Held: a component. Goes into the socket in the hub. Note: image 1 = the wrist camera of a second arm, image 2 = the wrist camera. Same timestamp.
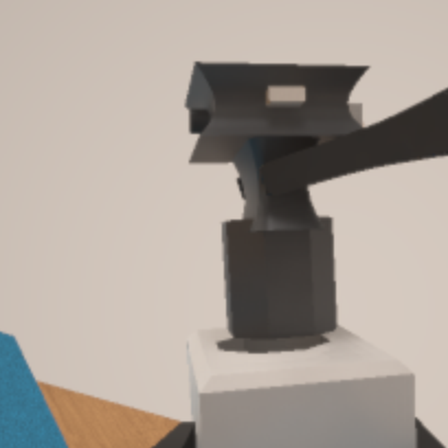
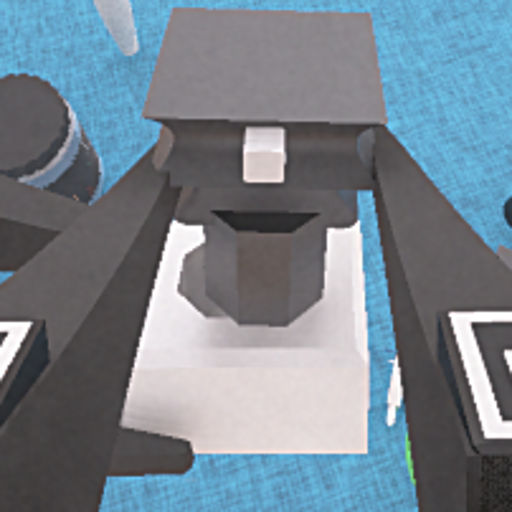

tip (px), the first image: (282, 332)
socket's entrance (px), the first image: (272, 341)
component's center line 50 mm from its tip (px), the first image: (270, 116)
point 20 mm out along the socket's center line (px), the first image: (268, 252)
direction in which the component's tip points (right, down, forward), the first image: [0.05, 1.00, 0.08]
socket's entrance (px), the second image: (236, 272)
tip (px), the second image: (265, 281)
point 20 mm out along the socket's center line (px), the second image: (230, 203)
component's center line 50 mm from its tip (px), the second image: (268, 88)
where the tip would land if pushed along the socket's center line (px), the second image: (265, 284)
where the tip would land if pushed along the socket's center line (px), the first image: (282, 336)
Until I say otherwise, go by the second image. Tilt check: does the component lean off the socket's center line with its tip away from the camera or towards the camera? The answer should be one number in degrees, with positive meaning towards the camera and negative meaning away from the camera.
-1
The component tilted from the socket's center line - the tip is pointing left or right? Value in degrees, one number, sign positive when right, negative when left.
-3
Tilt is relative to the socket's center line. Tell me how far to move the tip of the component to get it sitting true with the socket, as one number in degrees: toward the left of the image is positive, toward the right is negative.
-3°
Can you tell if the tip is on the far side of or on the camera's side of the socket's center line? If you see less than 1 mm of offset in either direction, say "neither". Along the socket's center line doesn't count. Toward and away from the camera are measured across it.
camera's side
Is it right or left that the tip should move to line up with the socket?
left
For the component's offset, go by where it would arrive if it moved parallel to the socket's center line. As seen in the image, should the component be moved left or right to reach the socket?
Left
